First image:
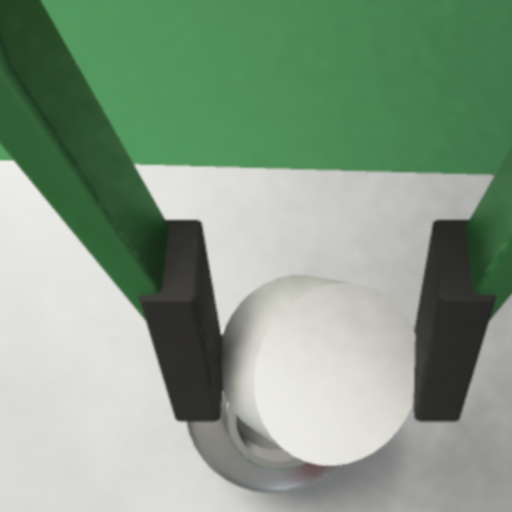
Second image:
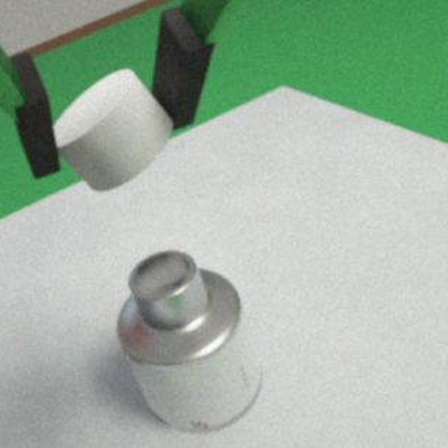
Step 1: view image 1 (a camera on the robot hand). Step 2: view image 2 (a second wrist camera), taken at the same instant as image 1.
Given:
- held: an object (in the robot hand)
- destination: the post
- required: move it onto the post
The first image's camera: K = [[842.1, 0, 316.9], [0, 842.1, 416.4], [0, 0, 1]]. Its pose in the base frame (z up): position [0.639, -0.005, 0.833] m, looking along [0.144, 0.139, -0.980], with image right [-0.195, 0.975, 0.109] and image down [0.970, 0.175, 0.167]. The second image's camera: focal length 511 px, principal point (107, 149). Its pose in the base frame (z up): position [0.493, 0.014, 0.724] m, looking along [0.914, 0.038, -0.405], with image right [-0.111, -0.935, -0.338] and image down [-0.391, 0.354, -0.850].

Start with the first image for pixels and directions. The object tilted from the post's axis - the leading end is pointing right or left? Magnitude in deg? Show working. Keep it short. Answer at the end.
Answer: Leading end at (296, 358)
20 mm back along its center line: (336, 374)
If it were straight, that would be at (305, 368)
The difference has a component of 32.0 px right
At about 5.0 px/mm, that's 32.0 / 5.0 = 6.4 mm
Its tail end leans asin(6.4 / 20) = 19° that way, so its leading end points left
So: Left, 19°

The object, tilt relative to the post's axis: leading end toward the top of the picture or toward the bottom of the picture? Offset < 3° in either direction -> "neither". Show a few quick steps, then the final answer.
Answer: Leading end at (296, 358)
20 mm back along its center line: (336, 374)
If it were straight, that would be at (305, 368)
The difference has a component of 6.9 px toward the bottom of the picture
At about 5.01 px/mm, that's 6.9 / 5.01 = 1.4 mm
Its tail end leans asin(1.4 / 20) = 4° that way, so its leading end points toward the top of the picture
So: Up

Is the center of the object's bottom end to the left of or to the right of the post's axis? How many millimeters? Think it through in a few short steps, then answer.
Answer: Leading end at (296, 358), post at (278, 419)
Gap along the axis ≈ 73.8 mm
Pushed straight on, it lands at (276, 334)
Its miss has a component of 1.9 px left
Scale that way ≈ 3.23 px/mm
Offset = 1.9 / 3.23 = 0.6 mm
So: Left, 0.6 mm

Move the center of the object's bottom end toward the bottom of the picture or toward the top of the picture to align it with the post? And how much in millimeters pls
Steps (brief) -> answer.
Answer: Leading end at (296, 358), post at (278, 419)
Gap along the axis ≈ 73.8 mm
Pushed straight on, it lands at (276, 334)
Its miss has a component of 85.3 px toward the top of the picture
Scale that way ≈ 3.21 px/mm
Offset = 85.3 / 3.21 = 26.6 mm
So: Down, 26.6 mm
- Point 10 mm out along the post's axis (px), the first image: (281, 425)
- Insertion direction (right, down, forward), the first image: [-0.11, -0.17, 0.98]
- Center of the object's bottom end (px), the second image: (129, 152)
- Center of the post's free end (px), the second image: (161, 272)
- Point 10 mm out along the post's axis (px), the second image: (154, 255)
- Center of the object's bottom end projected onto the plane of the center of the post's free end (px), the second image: (187, 307)
